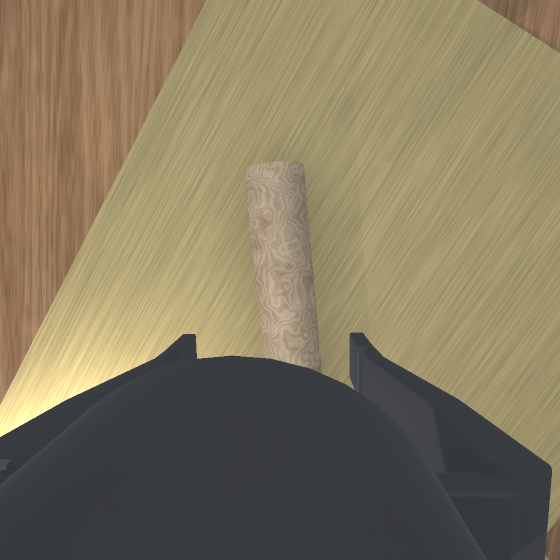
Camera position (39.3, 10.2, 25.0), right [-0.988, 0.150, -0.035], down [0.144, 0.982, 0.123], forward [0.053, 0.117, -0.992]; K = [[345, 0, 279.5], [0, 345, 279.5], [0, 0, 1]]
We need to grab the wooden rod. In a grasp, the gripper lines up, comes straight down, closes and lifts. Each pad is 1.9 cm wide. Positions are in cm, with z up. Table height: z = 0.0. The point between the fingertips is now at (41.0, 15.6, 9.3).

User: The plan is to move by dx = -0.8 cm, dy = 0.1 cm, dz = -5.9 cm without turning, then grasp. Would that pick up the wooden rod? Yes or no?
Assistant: No
